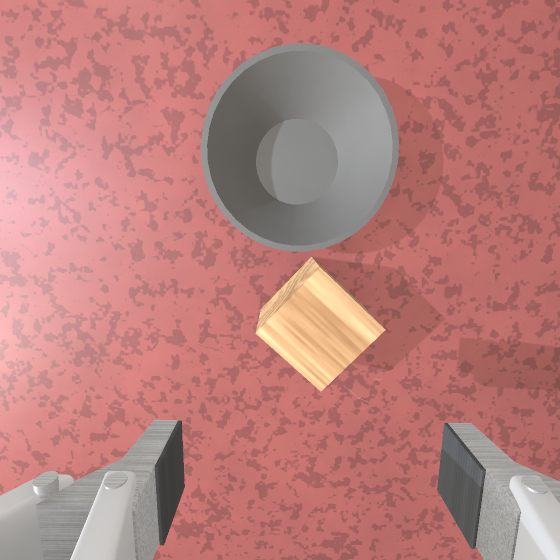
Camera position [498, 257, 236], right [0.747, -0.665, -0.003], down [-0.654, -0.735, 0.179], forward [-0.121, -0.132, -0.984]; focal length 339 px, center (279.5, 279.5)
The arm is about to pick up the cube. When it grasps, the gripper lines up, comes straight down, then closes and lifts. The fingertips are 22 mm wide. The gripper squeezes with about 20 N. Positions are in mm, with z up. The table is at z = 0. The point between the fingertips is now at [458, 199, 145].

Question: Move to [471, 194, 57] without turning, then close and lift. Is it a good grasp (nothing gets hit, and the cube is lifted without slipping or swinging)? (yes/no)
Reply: no

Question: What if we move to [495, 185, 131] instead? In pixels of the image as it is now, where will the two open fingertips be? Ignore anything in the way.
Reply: [302, 387] and [532, 389]

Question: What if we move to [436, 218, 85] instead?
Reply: [158, 366] and [320, 368]

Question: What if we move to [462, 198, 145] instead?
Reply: [193, 447] and [450, 450]

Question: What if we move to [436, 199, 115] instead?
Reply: [165, 434] and [359, 436]

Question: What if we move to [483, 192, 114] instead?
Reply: [263, 371] and [464, 373]

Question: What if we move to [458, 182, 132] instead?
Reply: [228, 459] and [451, 461]

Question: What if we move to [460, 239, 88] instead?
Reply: [161, 303] and [331, 305]
